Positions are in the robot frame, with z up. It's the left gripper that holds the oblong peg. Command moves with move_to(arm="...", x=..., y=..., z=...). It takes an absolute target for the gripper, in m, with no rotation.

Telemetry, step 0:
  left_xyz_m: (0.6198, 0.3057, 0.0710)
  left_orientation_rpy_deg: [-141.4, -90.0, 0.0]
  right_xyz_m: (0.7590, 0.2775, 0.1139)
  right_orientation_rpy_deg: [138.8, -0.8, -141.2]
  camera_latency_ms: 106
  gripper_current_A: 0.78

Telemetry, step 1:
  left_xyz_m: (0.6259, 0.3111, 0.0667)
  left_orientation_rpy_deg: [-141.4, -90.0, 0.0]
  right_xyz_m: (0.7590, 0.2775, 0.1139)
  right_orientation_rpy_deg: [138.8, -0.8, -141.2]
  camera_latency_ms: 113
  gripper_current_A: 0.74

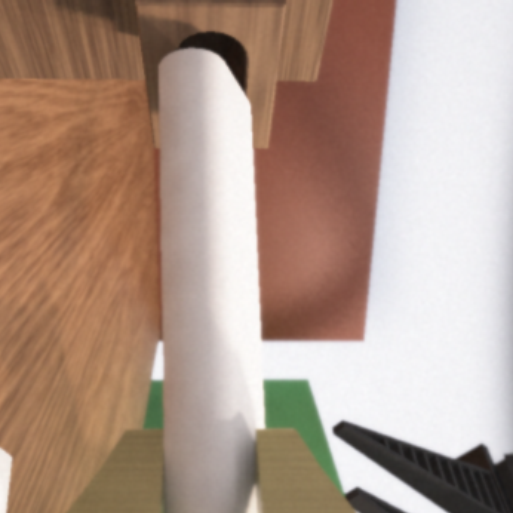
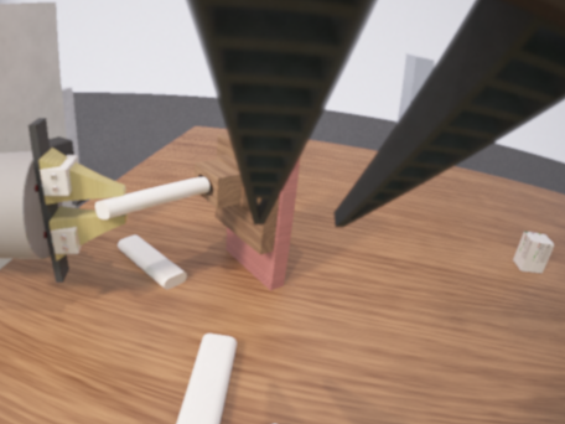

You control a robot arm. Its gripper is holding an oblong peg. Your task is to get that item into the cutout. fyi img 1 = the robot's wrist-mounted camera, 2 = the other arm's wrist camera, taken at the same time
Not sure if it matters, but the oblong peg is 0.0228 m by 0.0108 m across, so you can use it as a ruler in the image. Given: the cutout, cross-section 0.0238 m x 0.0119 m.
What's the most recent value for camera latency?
113 ms
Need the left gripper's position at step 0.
(0.6198, 0.3057, 0.0710)
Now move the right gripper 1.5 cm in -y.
move_to(arm="right", x=0.7590, y=0.2625, z=0.1139)
